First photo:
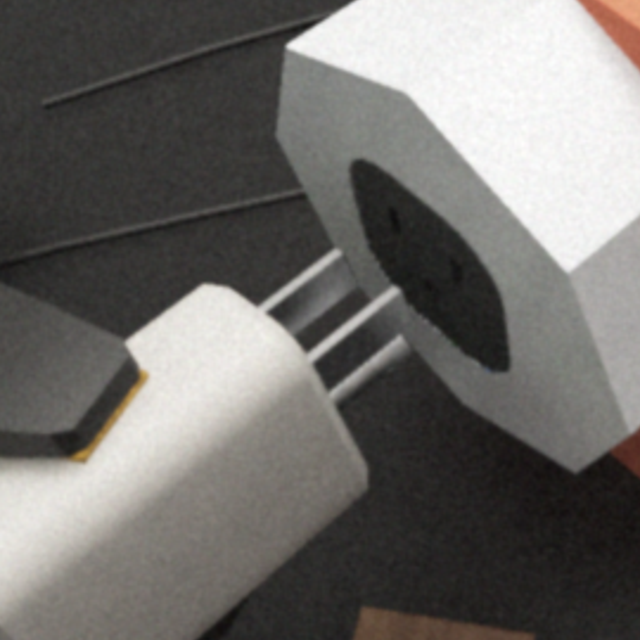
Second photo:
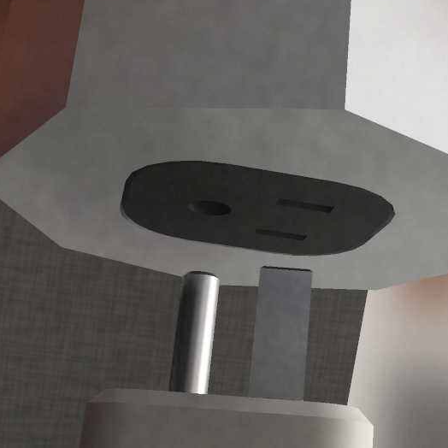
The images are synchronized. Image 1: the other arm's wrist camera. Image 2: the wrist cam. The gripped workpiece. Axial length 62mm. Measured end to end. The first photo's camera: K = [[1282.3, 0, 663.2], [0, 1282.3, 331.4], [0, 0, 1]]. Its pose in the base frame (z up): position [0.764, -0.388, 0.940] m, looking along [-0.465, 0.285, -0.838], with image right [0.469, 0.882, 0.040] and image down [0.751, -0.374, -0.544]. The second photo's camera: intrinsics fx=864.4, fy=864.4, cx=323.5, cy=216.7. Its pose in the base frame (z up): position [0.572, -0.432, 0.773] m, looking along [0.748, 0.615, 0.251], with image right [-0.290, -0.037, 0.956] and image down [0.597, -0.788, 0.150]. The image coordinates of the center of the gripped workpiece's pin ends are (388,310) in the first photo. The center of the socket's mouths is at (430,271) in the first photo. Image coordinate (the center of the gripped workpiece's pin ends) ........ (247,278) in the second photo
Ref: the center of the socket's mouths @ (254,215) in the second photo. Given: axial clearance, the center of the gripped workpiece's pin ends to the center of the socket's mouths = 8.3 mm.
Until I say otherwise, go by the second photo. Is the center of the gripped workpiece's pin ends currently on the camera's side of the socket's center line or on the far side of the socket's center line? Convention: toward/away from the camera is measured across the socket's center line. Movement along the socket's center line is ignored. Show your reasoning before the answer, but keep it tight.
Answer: The second photo: tip at (247,278), socket at (254,215)
The first photo: tip at (388,310), socket at (430,271)
Let g be the gap along the axis, d the offset away from the second photo's camera, and s the offset to the right in the second photo
s ≈ -0.1 mm
In the second photo it looks 8.1 mm out along the axis: 0.94 g + 0.33 d = 8.1
In the first photo it looks 0.7 mm across the axis (down is positive): 0.74 d - 0.67 s = 0.7
Solving: g = 8.3 mm, d = 0.9 mm
Answer: far side
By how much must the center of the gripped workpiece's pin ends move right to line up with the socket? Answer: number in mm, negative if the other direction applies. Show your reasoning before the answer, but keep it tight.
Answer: Tip at (247,278), socket at (254,215)
Gap along the axis ≈ 8.3 mm
Pushed straight in, it lands at (253,217)
Its miss has a component of 1.1 px left
Scale that way ≈ 7.67 px/mm
Offset = 1.1 / 7.67 = 0.1 mm
Answer: 0.1
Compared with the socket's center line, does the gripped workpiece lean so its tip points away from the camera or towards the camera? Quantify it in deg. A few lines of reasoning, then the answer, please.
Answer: If it were straight, the gripped workpiece would be seen about 75° from end-on
It's seen about 76° from end-on
Its back end leans 76 - 75 = 1° away from the camera, so its tip points towards the camera
Answer: towards, 1°
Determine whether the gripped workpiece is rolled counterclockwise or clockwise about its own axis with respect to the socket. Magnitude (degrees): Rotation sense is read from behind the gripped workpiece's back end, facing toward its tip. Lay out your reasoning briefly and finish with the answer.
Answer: Across its tip, its midline runs from (183,273) to (311,283)
Matched to the socket, that would run from (183,269) to (308,286)
So it's rolled about 15° counterclockwise
Answer: counterclockwise, 15°
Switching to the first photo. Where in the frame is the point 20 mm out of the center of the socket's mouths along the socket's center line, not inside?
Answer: (317,358)
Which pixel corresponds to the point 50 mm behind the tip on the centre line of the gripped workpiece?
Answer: (75,561)
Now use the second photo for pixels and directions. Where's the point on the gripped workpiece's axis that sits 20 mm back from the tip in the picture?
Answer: (231,438)
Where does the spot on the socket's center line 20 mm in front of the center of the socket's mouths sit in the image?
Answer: (240,368)
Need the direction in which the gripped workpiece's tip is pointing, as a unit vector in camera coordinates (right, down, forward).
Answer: [0.07, -0.95, 0.32]
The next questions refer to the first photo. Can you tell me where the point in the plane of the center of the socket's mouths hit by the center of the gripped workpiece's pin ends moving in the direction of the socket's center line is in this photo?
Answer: (434,274)
